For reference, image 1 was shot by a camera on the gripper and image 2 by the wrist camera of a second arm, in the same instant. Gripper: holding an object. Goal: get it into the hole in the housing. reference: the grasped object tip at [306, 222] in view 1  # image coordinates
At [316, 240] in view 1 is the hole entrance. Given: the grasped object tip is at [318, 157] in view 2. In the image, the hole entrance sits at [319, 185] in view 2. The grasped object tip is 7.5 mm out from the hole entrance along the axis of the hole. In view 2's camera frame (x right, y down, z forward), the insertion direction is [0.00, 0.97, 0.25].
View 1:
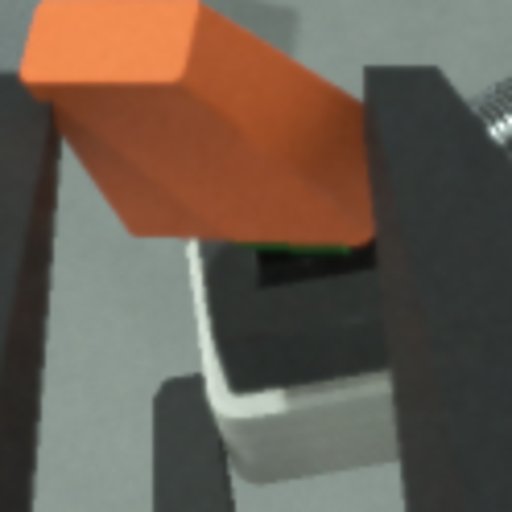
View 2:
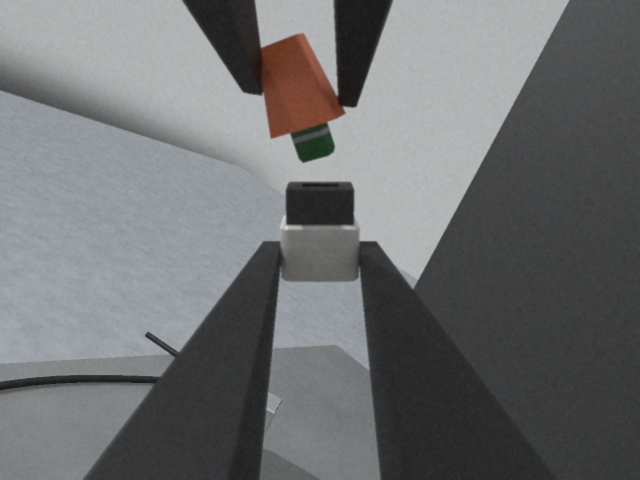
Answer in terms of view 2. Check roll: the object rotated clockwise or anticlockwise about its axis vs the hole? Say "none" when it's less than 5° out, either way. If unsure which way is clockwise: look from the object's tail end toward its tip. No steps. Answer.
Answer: clockwise
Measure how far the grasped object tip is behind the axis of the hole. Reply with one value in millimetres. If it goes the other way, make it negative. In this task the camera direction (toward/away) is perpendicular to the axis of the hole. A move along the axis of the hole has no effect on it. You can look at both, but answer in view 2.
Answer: -2
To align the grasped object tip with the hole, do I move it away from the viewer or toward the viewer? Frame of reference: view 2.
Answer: away
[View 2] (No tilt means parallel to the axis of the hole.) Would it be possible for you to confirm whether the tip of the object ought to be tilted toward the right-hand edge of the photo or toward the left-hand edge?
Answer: It ought to be tilted toward the left-hand edge.
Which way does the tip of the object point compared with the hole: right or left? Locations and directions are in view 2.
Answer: Right
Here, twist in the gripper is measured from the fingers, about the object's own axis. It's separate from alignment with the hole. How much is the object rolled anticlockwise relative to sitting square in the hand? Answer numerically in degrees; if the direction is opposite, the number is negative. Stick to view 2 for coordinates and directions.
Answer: -14
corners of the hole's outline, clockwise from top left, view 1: [245, 215], [375, 192], [389, 266], [257, 289]
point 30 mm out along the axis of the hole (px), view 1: [270, 20]
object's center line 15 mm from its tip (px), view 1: [213, 136]
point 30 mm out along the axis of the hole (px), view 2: [319, 65]
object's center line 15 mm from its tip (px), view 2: [299, 100]
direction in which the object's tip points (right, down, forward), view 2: [0.31, 0.91, 0.26]
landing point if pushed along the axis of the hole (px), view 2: [318, 186]
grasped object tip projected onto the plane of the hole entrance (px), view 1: [317, 270]
